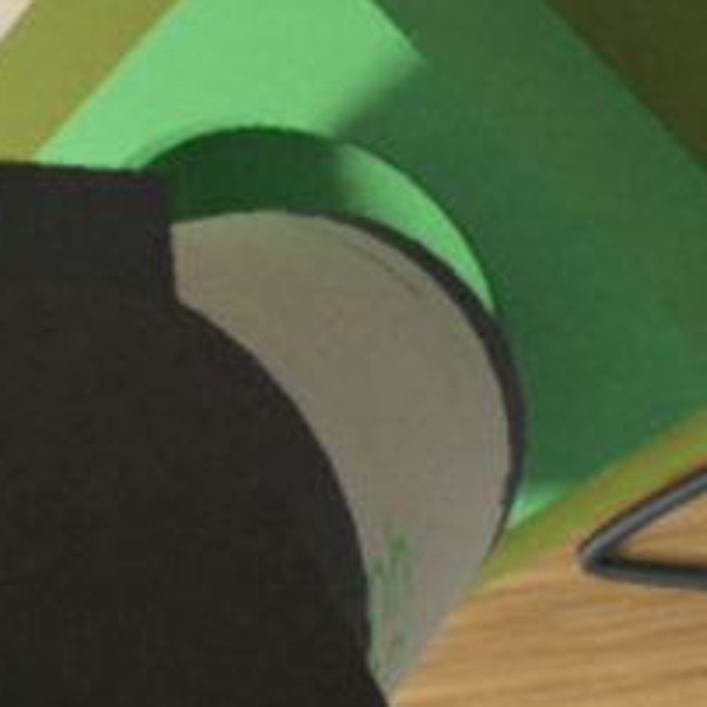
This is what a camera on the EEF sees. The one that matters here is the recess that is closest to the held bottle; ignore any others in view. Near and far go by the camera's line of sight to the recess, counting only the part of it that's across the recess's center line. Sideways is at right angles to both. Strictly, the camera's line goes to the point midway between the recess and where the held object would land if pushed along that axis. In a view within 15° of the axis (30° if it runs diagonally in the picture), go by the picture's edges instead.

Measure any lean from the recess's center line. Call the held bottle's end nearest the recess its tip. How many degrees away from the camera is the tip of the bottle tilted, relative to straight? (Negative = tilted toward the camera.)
19°

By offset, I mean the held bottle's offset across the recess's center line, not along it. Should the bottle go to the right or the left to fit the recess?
It should go to the left.

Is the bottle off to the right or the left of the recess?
It's off to the right.
